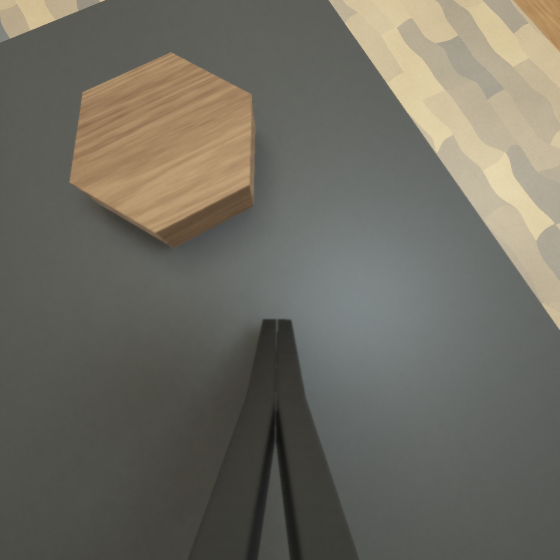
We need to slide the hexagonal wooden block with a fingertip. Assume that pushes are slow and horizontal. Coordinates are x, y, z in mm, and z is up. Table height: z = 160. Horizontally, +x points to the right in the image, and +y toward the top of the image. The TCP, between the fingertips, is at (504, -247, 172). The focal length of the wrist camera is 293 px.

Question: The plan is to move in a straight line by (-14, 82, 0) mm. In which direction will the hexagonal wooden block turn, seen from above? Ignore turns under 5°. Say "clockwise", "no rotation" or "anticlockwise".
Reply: anticlockwise

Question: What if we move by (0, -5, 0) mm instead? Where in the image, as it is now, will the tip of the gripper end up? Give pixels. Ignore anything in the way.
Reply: (276, 356)
